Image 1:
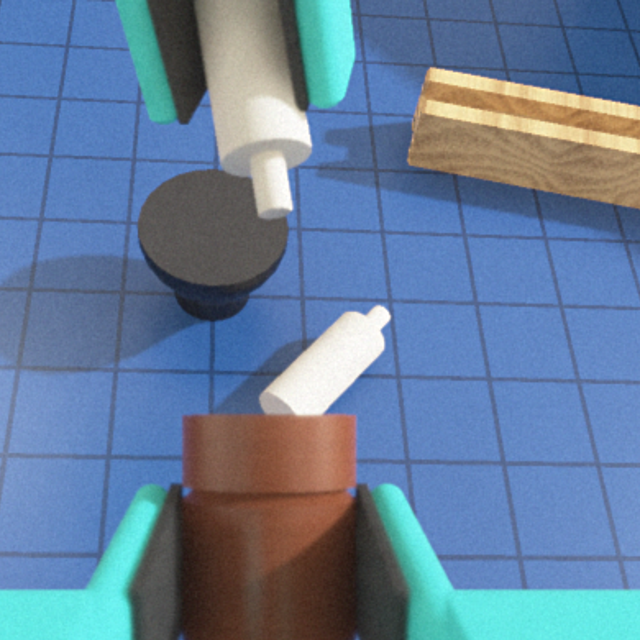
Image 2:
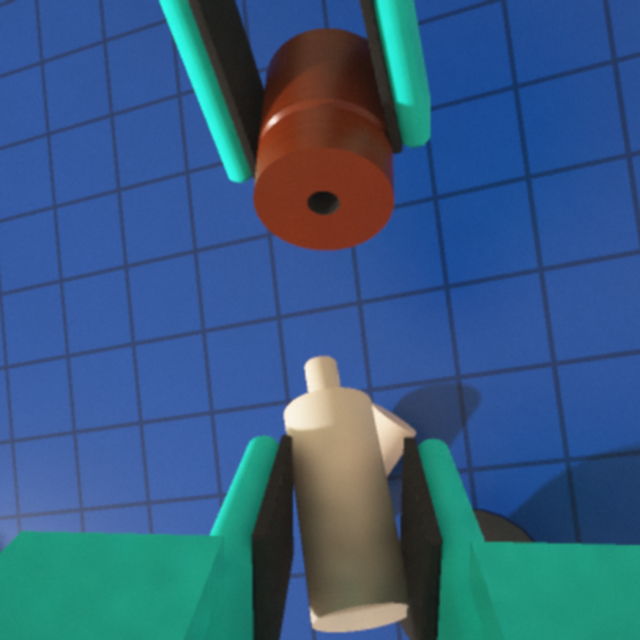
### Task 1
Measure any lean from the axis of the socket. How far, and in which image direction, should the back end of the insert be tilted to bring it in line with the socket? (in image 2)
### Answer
9.9° to the left
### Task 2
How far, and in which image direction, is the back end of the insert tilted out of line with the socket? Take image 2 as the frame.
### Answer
9.9° to the right
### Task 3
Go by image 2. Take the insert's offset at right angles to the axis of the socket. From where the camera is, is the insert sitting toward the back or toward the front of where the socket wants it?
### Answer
back
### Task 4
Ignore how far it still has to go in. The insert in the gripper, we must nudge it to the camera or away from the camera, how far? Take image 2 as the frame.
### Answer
To the camera, 3.7 mm.
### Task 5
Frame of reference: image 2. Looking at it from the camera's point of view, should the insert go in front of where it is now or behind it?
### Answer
front
